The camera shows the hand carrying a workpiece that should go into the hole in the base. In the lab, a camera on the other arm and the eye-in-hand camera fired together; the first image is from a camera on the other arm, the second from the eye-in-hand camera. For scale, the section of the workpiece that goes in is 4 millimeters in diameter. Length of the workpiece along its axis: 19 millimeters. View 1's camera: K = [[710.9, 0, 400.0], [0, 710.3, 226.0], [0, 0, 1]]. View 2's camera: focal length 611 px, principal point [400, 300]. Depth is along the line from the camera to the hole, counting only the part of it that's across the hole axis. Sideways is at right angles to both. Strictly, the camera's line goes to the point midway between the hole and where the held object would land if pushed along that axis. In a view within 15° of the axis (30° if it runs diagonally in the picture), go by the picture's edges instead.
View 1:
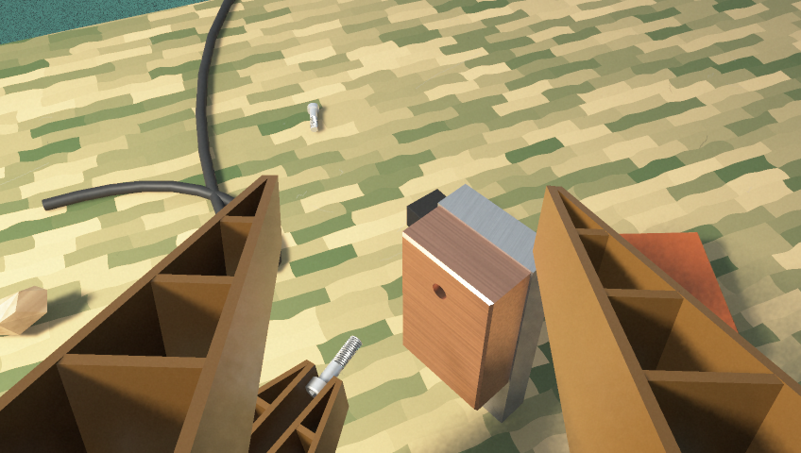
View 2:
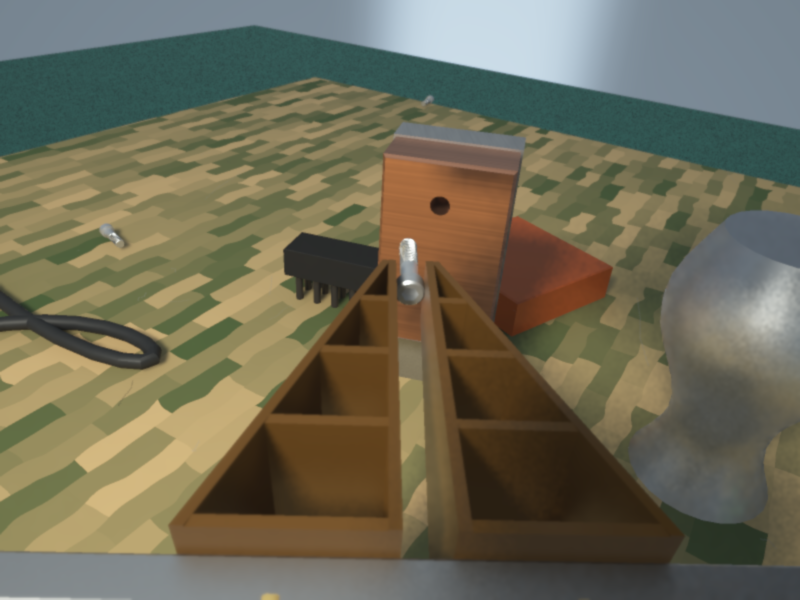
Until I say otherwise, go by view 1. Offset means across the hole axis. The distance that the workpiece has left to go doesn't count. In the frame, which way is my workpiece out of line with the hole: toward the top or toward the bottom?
top
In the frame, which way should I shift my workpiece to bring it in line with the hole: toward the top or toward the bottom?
bottom
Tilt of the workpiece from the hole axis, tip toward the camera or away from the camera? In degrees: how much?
away, 2 degrees
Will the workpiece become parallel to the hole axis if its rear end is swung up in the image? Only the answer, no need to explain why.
yes
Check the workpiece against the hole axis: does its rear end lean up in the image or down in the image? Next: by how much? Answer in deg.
down, 14 degrees
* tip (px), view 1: [356, 340]
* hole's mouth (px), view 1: [439, 291]
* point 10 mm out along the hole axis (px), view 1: [414, 310]
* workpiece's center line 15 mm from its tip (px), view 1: [323, 383]
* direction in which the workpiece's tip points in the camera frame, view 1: [0.55, -0.67, 0.50]
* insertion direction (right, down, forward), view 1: [0.73, -0.51, 0.46]
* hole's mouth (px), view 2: [439, 205]
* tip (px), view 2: [408, 245]
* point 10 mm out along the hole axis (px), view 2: [433, 221]
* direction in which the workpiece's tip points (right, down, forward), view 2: [-0.01, -0.60, 0.80]
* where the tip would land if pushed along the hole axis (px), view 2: [430, 197]
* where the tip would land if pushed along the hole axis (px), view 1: [432, 281]
